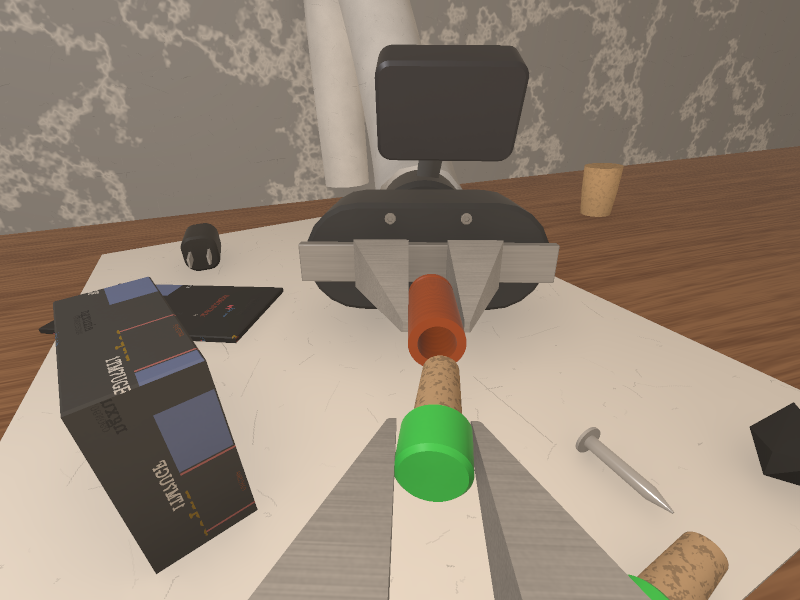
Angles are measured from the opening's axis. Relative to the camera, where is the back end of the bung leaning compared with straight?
Away from the camera

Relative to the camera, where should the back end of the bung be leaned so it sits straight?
Toward the camera

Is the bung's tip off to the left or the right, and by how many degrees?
The right, 7°

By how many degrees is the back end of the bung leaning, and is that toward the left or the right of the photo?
7°, toward the left.

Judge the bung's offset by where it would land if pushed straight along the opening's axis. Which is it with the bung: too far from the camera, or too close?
Too far from the camera, 2.2 mm.

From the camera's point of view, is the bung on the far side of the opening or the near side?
The far side

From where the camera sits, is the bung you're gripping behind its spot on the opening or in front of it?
Behind
